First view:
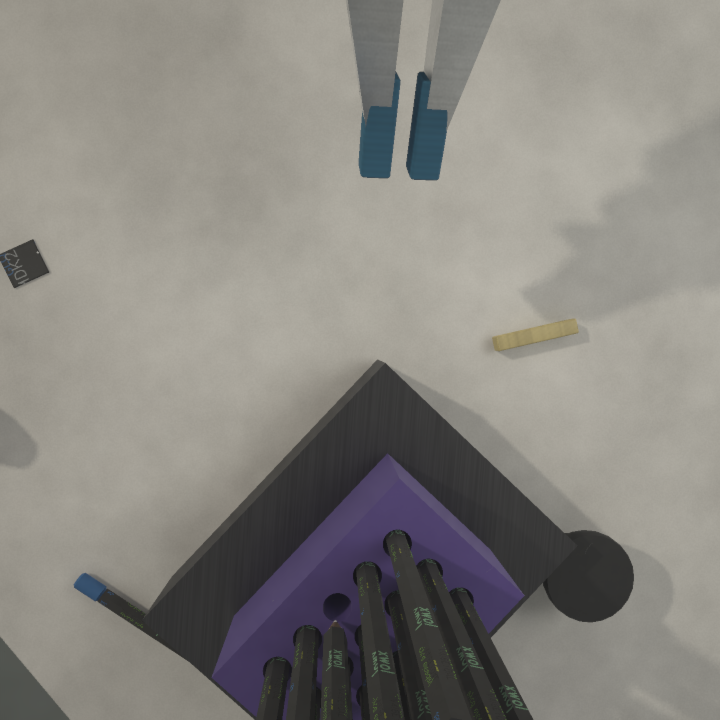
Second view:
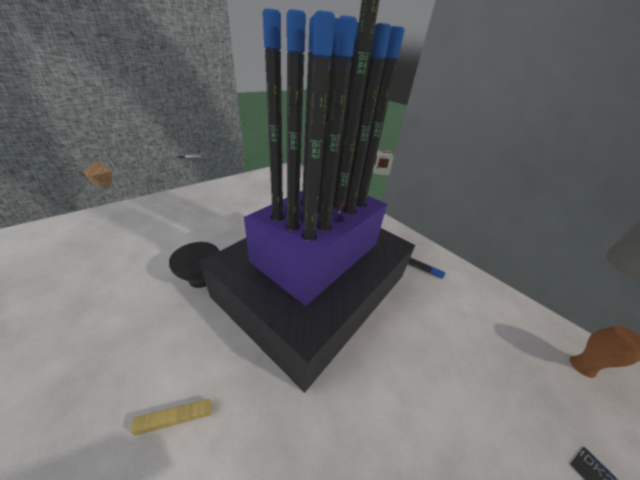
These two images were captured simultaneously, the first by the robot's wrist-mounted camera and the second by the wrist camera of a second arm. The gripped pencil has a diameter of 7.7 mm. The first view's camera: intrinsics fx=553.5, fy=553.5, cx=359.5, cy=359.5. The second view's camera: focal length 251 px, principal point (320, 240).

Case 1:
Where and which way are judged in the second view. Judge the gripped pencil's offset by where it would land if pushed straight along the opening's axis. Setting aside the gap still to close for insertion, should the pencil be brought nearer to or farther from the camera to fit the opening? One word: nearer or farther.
nearer

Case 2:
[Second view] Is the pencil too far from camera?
Yes
